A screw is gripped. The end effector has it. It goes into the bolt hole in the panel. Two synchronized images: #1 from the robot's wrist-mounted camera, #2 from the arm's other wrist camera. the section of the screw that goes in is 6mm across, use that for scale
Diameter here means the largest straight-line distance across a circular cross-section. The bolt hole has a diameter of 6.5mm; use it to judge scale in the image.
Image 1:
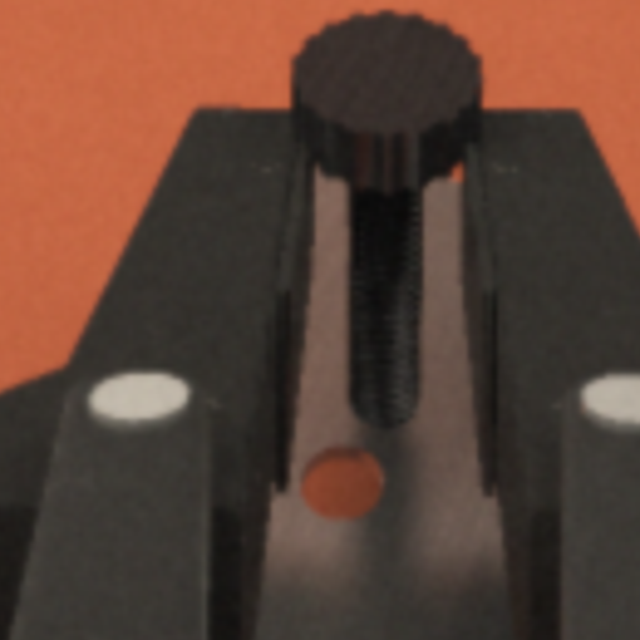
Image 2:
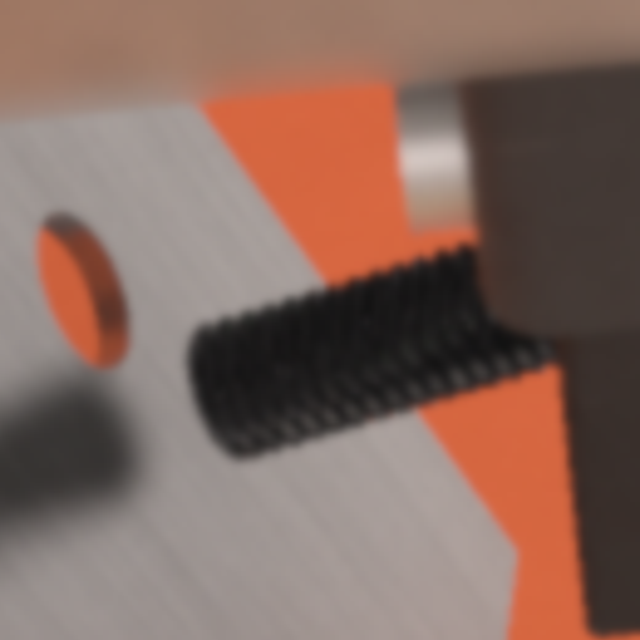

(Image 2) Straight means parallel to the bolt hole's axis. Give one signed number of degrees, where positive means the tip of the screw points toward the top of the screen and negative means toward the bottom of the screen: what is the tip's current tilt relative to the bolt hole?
1.9
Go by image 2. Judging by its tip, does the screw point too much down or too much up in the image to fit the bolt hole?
up
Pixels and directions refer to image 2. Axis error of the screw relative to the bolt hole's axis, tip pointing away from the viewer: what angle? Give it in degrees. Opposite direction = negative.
-2.6
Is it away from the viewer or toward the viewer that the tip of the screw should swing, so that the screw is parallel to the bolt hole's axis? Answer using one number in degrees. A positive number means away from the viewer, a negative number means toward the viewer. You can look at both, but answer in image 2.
+2.6
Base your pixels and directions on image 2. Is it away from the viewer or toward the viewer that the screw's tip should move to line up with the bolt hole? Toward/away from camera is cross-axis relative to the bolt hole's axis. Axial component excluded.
toward
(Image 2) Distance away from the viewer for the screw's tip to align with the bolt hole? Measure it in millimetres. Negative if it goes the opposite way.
-3
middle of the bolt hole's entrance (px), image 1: [341, 482]
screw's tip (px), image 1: [384, 401]
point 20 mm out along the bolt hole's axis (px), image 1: [339, 299]
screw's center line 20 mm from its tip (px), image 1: [385, 206]
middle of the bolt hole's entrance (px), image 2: [84, 290]
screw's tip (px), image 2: [219, 394]
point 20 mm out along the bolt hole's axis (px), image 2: [524, 129]
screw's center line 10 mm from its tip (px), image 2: [440, 326]
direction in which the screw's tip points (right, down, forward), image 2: [-0.92, 0.21, 0.34]
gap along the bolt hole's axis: 3 mm
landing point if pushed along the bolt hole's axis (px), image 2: [162, 414]
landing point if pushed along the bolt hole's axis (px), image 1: [383, 424]
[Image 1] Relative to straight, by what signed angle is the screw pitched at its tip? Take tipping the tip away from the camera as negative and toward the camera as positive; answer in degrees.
+3.2°
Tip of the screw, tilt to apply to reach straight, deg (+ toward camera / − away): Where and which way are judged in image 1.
-3.2°
